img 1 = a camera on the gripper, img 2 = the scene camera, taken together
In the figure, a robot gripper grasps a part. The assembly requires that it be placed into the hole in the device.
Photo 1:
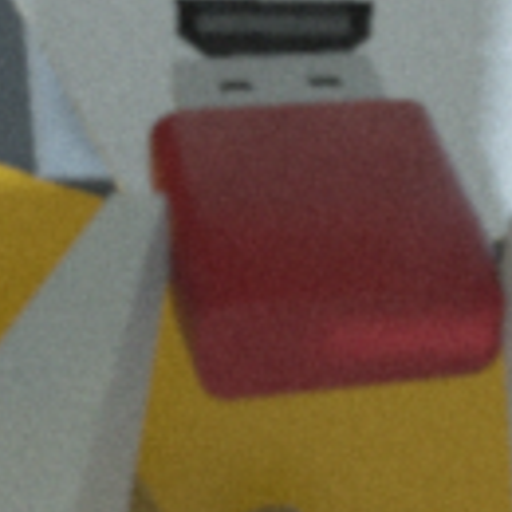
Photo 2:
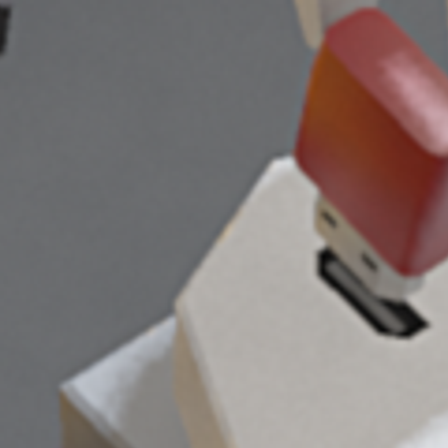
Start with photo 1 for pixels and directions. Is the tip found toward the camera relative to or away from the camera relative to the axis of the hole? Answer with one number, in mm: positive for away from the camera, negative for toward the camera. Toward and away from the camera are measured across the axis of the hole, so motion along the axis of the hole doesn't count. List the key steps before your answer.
Photo 1: tip at [269, 82], hole at [274, 29]
Photo 2: tip at [360, 252], hole at [366, 292]
Let g be the gap along the axis, d the offset away from photo 1's camera, and s the offset to the right in photo 1
s ≈ -0.7 mm
In photo 1 it looks 3.7 mm out along the axis: 0.45 g + 0.89 d + 0.01 s = 3.7
In photo 2 it looks 4.0 mm out along the axis: 0.61 g - 0.62 d - 0.5 s = 4.0
Solving: g = 6.7 mm, d = 0.8 mm
Final answer: 0.8
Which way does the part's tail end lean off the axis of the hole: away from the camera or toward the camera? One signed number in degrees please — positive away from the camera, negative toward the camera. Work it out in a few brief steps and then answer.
If it were straight, the part would be seen about 29° from end-on
It's seen about 30° from end-on
Its tail end leans 30 - 29 = 1° away from the camera, so its tip points toward the camera
Final answer: 1
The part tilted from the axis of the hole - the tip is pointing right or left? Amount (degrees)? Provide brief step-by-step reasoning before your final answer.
Tip at [269, 82]
30 mm back along its center line: [355, 340]
If it were straight, that would be at [291, 341]
The difference has a component of 63.7 px right
At about 17.88 px/mm, that's 63.7 / 17.88 = 3.6 mm
Its tail end leans asin(3.6 / 30) = 7° that way, so its tip points left
Final answer: left, 7°
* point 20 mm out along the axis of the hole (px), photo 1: [288, 169]
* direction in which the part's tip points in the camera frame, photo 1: [-0.26, -0.58, 0.77]
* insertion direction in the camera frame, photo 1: [-0.15, -0.58, 0.80]
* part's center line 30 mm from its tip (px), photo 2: [404, 80]
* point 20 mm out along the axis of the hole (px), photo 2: [379, 169]
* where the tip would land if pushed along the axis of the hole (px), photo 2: [356, 292]
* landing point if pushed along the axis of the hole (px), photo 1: [266, 39]
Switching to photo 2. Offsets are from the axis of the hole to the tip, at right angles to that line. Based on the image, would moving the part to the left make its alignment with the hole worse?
Yes
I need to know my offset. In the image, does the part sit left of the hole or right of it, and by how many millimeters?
Left of it, 1.0 mm
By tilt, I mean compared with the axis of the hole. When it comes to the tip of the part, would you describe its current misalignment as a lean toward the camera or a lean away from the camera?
Away
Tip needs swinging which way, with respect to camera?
Toward the camera.
